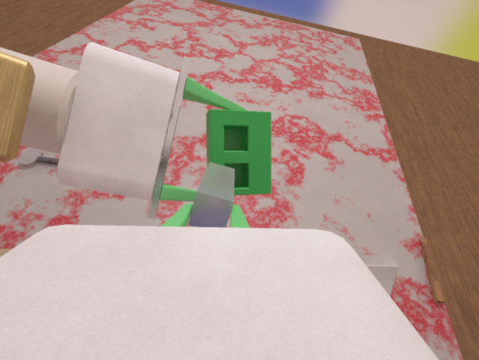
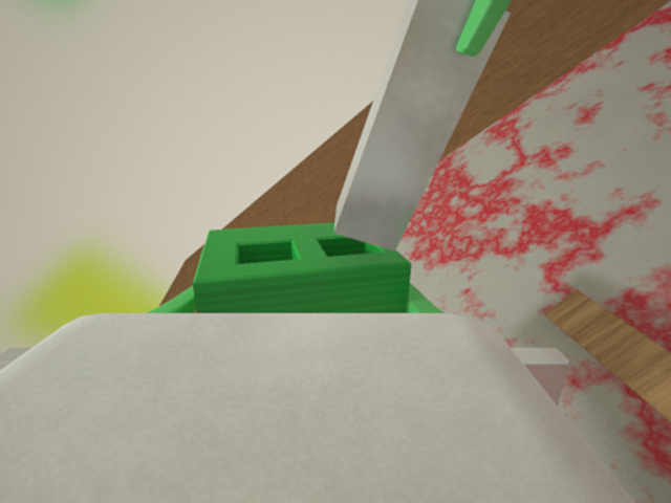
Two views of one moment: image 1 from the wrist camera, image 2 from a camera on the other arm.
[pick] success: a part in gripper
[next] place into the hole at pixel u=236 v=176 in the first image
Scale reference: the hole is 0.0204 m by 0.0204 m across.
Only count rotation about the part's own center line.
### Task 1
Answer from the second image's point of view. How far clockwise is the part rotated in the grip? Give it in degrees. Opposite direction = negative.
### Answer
15
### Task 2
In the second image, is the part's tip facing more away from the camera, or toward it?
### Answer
Away
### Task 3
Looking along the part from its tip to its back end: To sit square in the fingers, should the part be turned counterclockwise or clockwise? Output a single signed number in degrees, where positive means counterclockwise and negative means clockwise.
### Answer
-15
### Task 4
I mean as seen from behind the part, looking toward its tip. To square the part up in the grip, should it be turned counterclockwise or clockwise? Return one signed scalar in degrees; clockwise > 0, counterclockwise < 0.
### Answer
-15
